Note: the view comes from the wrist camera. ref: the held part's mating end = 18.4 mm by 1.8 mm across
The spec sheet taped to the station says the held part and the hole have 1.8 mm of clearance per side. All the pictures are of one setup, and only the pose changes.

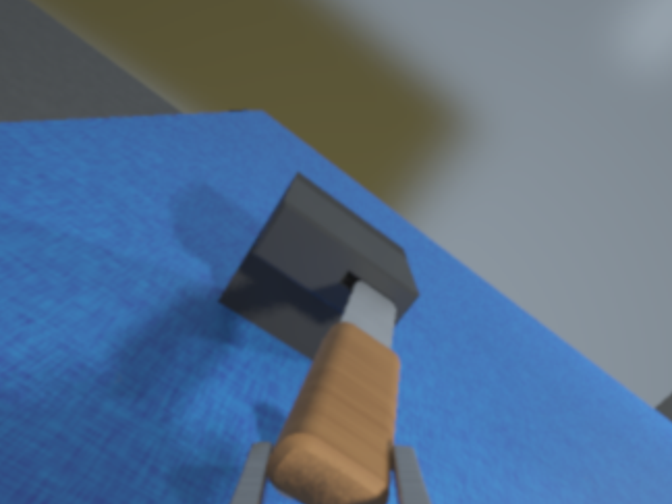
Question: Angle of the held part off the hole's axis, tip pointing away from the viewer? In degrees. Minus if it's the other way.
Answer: +5

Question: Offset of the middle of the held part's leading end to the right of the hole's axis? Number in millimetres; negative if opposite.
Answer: +4.0

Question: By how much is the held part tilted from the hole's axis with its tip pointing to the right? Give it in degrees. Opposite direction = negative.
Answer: +6
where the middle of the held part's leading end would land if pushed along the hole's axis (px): (376, 291)

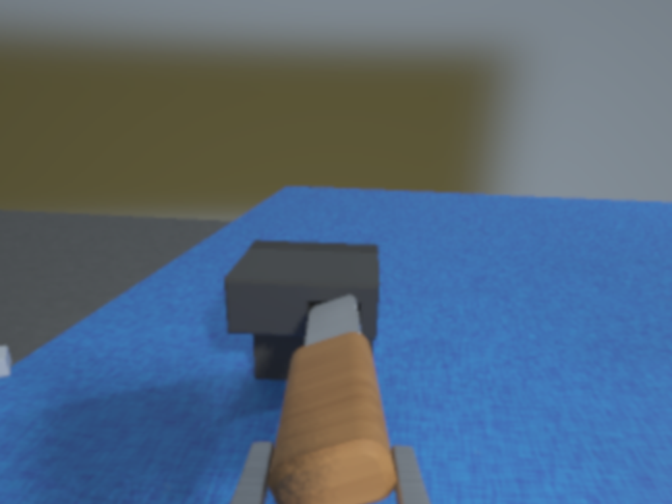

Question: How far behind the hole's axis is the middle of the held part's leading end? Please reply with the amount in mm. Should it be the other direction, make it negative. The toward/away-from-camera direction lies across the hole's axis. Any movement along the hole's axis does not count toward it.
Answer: -5.3

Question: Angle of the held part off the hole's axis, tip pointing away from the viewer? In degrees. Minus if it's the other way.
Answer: +4

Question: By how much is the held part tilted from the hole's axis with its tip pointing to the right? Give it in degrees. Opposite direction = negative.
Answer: -3
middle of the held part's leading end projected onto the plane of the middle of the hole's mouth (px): (333, 296)

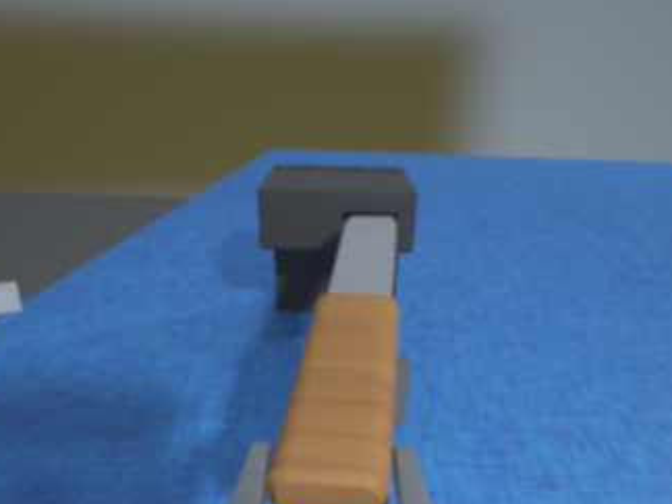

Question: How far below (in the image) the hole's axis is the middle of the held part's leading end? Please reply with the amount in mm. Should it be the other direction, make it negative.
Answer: -5.5

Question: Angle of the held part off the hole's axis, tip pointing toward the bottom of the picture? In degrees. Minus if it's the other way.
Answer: -10

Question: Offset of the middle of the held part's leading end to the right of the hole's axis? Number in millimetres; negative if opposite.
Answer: -0.3

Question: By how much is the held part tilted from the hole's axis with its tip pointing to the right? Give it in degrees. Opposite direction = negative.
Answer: +6
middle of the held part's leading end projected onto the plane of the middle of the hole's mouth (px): (369, 206)

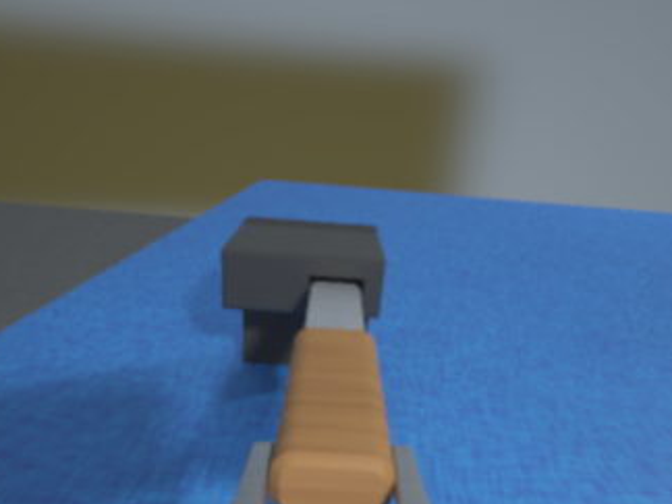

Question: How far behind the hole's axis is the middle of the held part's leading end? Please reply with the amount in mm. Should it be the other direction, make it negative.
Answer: -0.7

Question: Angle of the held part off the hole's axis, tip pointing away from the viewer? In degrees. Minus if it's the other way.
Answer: 0

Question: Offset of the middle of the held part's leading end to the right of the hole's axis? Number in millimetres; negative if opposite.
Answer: -0.2

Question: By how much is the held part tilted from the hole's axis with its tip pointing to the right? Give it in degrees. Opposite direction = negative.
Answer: 0
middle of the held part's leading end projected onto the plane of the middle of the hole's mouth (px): (335, 283)

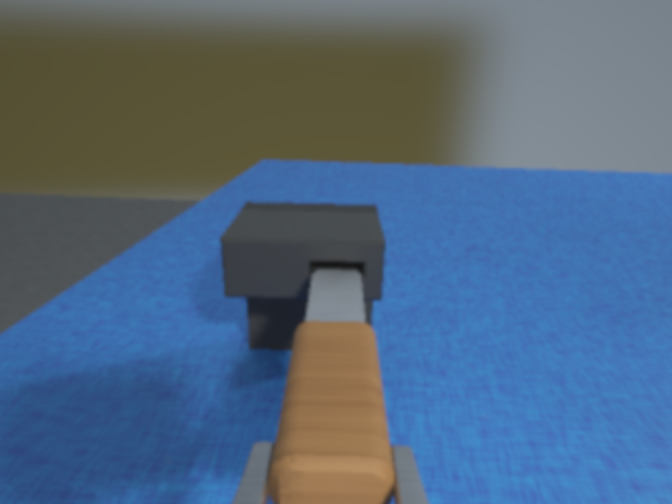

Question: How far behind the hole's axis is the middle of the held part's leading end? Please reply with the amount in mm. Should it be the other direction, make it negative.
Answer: 0.0

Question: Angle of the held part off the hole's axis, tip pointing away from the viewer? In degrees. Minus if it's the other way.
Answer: 0

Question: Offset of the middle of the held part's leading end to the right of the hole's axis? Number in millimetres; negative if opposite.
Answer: 0.0

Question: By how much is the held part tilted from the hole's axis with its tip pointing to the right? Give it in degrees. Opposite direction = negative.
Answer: 0
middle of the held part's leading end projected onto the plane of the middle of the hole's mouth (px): (336, 268)

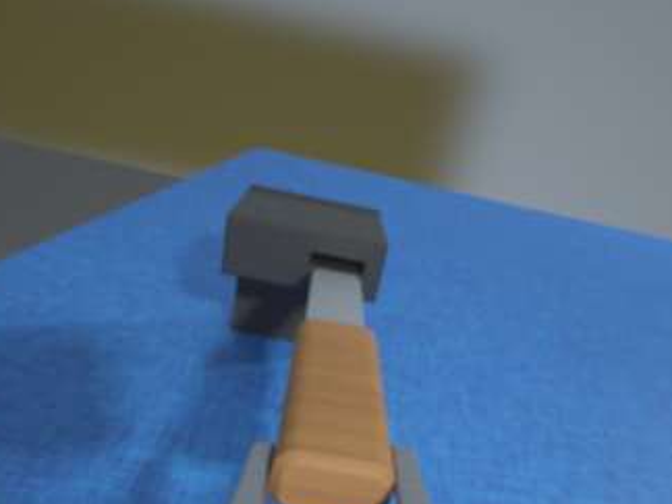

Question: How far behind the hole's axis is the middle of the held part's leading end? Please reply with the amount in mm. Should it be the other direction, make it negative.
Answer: +1.6

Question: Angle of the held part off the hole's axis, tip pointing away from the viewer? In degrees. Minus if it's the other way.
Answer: 0

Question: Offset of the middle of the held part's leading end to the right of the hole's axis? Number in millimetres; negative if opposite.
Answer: -0.2

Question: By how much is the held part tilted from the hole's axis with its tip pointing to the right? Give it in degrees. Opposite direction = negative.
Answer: 0
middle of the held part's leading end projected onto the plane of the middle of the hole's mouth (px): (336, 268)

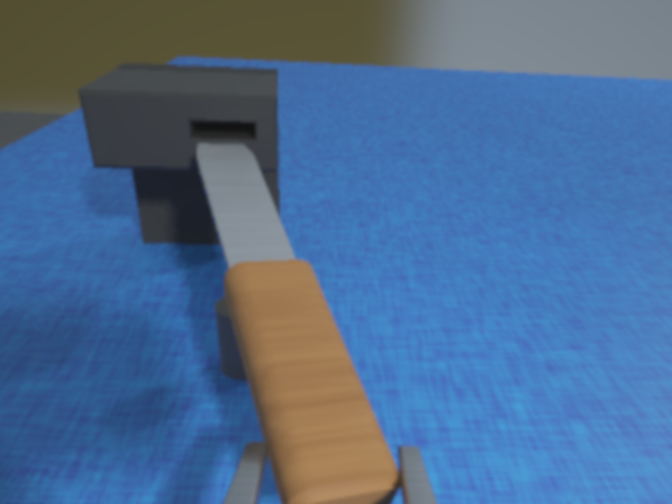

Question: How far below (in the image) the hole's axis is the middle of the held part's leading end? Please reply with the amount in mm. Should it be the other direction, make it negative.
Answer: +2.2

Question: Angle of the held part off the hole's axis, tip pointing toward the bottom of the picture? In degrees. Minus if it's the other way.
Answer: -16

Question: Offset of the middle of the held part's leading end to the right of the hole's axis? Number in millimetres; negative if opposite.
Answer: 0.0

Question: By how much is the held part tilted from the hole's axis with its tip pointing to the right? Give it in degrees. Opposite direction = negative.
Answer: -12
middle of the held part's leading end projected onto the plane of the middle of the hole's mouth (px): (223, 137)

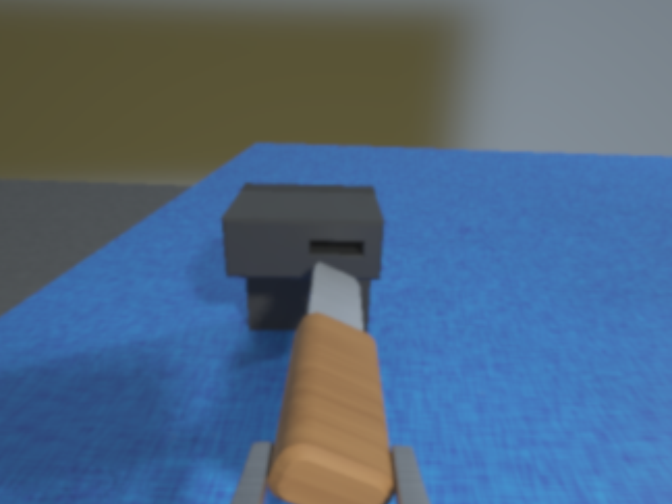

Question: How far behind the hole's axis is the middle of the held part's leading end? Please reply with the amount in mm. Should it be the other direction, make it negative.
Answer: +5.8

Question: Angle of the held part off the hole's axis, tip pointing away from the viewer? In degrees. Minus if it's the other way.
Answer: +1

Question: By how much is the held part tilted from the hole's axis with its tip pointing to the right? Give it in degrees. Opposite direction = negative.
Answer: +1
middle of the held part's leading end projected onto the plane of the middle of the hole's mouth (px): (336, 262)
